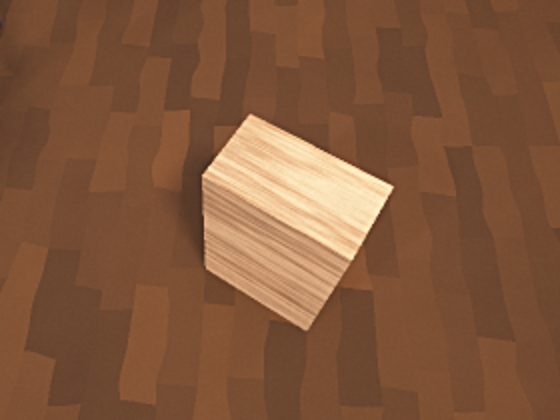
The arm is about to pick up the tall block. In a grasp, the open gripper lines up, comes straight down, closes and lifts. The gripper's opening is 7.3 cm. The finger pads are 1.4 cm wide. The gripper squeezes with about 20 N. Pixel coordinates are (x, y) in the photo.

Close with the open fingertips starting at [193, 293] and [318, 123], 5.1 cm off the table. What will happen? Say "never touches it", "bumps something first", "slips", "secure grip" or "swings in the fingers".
secure grip
